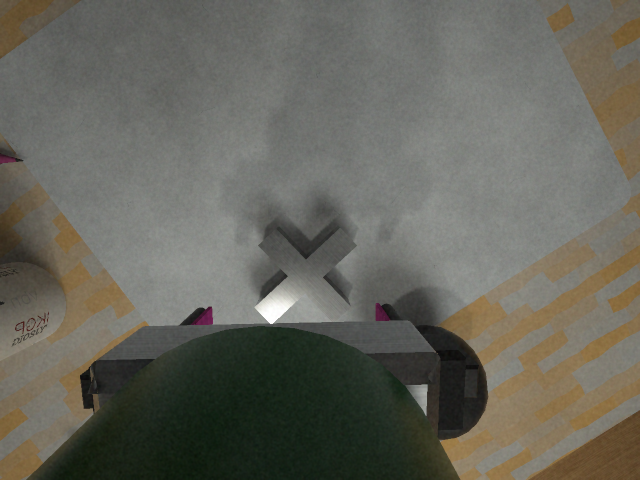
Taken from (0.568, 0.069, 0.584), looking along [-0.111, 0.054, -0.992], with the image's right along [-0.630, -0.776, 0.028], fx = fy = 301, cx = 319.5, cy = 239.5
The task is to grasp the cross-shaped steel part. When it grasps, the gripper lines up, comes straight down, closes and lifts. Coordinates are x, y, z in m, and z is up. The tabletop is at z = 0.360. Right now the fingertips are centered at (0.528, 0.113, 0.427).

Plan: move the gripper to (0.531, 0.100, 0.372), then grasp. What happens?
It's held firmly, and lifts cleanly.
